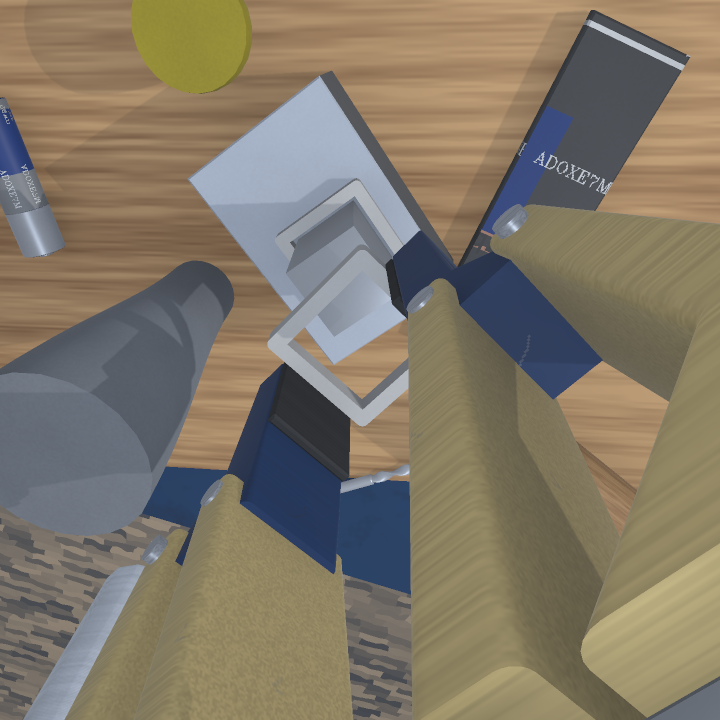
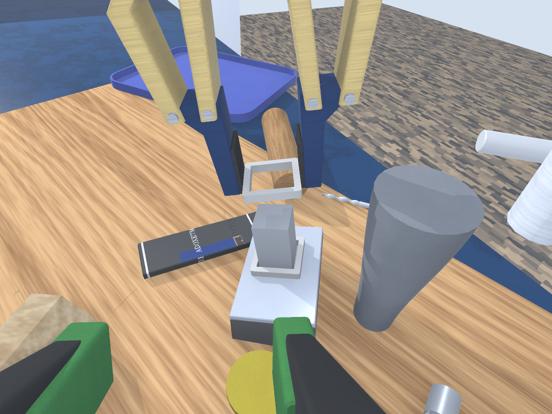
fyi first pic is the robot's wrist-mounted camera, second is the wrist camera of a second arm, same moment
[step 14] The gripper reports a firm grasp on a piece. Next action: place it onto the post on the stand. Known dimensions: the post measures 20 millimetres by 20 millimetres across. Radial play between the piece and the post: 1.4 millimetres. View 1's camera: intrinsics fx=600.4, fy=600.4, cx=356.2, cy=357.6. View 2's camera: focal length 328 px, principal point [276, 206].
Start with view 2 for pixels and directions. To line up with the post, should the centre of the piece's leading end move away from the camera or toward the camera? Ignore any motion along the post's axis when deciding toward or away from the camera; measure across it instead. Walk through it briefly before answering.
View 2: leading end at [272, 183], post at [272, 216]
View 1: leading end at [361, 334], post at [343, 283]
Let g be the gap along the axis, d the offset away from view 2's camera, and s the offset to the right in view 2
s ≈ 2.5 mm
In view 2 it looks 17.2 mm out along the axis: 0.74 g + 0.68 d - 0.01 s = 17.2
In view 1 it looks 4.6 mm across the axis (right is positive): 0.8 d - 0.6 s = 4.6
Solving: g = 16.3 mm, d = 7.6 mm
Final answer: toward

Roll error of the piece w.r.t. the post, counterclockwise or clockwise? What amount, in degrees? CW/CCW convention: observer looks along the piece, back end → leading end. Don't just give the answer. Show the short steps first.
Across its leading end, its midline runs from [245, 186] to [300, 180]
Matched to the post, that would run from [245, 183] to [300, 183]
So it's rolled about 10° counterclockwise
Final answer: 10° counterclockwise

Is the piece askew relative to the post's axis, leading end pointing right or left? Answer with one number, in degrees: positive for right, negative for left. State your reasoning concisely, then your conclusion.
Leading end at [272, 183]
10 mm back along its center line: [270, 168]
If it were straight, that would be at [270, 168]
The difference has a component of 0.2 px left
At about 1.94 px/mm, that's 0.2 / 1.94 = 0.1 mm
Its back end leans asin(0.1 / 10) = 1° that way, so its leading end points right
Final answer: 1

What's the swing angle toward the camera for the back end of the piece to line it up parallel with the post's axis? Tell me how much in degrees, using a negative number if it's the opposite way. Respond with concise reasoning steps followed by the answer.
If it were straight, the piece would be seen about 53° from end-on
It's seen about 53° from end-on
Its back end leans 53 - 53 = 0°
Final answer: 0

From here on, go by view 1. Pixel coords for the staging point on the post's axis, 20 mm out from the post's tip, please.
[342, 311]

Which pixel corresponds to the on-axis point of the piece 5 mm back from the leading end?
[362, 343]

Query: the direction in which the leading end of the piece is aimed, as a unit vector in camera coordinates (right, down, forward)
[-0.02, -0.40, 0.92]

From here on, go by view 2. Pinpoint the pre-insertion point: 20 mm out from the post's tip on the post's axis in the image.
[268, 187]

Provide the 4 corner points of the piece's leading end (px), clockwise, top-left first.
[246, 170], [298, 165], [302, 198], [243, 204]

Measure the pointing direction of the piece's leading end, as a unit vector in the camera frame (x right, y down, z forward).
[0.11, 0.75, 0.65]

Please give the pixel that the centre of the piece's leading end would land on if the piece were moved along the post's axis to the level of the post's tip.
[275, 206]

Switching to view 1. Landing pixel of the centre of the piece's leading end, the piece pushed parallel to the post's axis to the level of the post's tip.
[360, 310]
